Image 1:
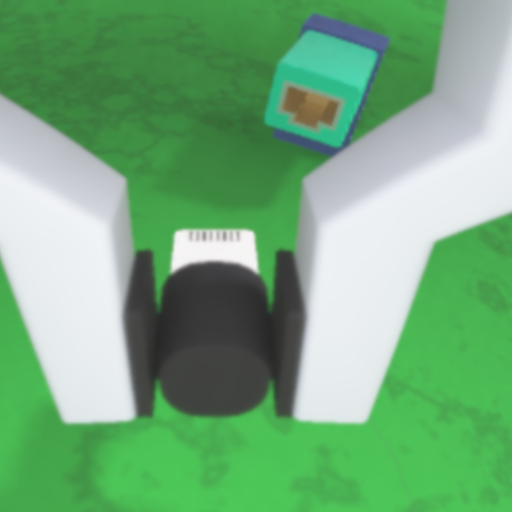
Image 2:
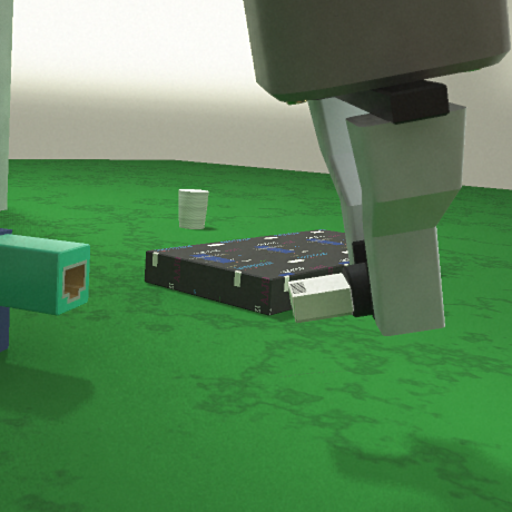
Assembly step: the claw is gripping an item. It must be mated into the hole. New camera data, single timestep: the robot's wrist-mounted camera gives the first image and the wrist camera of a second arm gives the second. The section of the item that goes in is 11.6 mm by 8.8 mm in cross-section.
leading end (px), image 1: [214, 248]
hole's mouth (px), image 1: [310, 105]
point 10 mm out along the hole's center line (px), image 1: [300, 121]
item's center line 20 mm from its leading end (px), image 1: [214, 318]
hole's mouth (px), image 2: [74, 278]
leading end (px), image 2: [291, 300]
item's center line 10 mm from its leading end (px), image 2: [329, 294]
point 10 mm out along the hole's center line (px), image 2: [104, 283]
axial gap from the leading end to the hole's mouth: 6.66 cm
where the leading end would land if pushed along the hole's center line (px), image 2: [72, 269]
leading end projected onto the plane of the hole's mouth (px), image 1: [307, 93]
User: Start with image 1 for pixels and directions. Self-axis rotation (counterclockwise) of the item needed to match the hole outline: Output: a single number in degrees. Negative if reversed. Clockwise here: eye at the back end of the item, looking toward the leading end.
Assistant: -10
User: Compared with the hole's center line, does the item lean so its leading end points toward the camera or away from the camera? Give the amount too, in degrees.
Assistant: 17° away
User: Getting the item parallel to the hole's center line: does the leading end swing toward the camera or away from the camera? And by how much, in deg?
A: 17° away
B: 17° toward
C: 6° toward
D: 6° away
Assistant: B
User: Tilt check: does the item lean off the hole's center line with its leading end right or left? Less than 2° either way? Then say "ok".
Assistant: left
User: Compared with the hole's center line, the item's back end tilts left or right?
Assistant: right
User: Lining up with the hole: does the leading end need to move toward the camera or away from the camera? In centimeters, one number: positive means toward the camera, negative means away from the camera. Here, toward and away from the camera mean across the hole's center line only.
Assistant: -0.27
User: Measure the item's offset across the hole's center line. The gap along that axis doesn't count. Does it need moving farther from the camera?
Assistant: Yes.
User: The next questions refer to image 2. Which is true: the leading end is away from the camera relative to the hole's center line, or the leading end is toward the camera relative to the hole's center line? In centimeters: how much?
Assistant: 0.22 cm toward
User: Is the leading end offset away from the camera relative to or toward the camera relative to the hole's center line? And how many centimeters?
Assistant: 0.22 cm toward
